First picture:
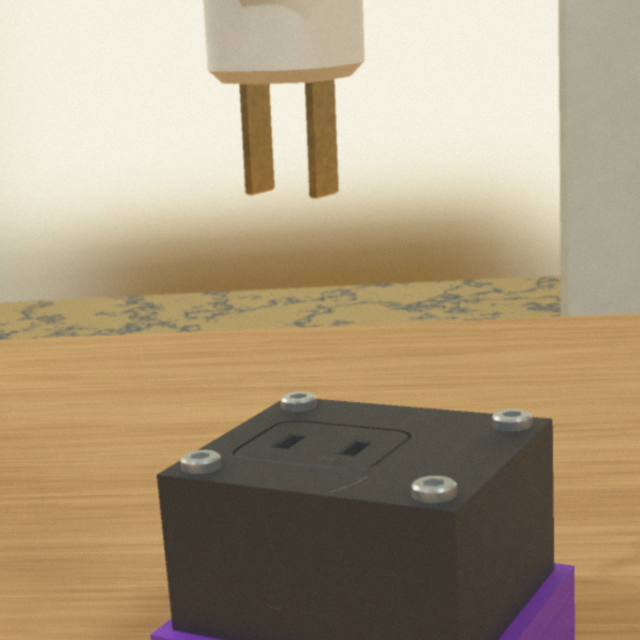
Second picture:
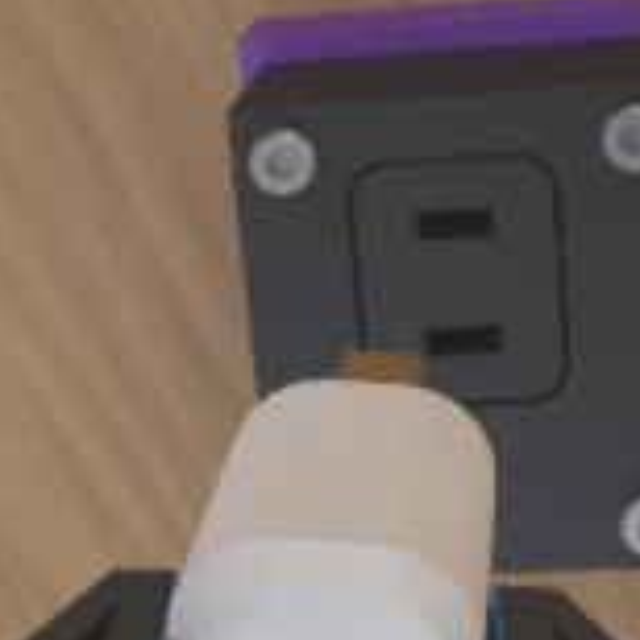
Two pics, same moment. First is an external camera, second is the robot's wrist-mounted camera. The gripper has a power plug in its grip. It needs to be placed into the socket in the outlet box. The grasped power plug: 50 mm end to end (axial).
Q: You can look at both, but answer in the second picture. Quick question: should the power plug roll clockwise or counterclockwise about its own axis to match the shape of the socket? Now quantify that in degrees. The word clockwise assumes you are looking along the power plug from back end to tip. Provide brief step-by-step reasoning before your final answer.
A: Across its tip, its midline runs from [343, 427] to [418, 432]
Matched to the socket, that would run from [344, 431] to [418, 427]
So it's rolled about 7° clockwise
Final answer: 7 degrees counterclockwise
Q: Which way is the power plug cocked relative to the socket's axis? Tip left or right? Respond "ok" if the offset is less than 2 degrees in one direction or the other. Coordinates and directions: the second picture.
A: ok
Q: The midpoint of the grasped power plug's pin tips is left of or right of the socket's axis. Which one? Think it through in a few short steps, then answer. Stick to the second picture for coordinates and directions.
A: Tip at [381, 429], socket at [459, 284]
Gap along the axis ≈ 44.1 mm
Pushed straight in, it lands at [415, 285]
Its miss has a component of 42.2 px left
Scale that way ≈ 9.62 px/mm
Offset = 42.2 / 9.62 = 4.4 mm
Final answer: left
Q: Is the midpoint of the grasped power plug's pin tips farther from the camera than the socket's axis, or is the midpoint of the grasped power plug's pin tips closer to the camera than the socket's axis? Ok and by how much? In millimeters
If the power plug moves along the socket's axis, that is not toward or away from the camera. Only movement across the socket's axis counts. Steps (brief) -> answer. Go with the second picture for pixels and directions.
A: The second picture: tip at [381, 429], socket at [459, 284]
The first picture: tip at [291, 194], socket at [322, 443]
Let g be the gap along the axis, d the offset away from the second picture's camera, and s the offset to the right in the second picture
s ≈ -4.4 mm
In the second picture it looks 13.1 mm out along the axis: 0.28 g + 0.96 d + 0.04 s = 13.1
In the first picture it looks 40.6 mm out along the axis: 0.95 g - 0.22 d + 0.23 s = 40.6
Solving: g = 44.0 mm, d = 1.0 mm
Final answer: 1.0 mm farther
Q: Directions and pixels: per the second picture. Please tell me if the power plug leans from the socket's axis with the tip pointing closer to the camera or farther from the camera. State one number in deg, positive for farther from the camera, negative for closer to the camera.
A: -1
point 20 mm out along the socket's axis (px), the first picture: [314, 332]
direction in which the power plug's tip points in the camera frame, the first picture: [0.06, 0.95, 0.30]
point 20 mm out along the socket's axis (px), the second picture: [449, 342]
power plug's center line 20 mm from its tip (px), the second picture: [360, 526]
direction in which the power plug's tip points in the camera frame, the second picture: [0.11, -0.35, 0.93]
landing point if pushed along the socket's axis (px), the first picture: [309, 451]
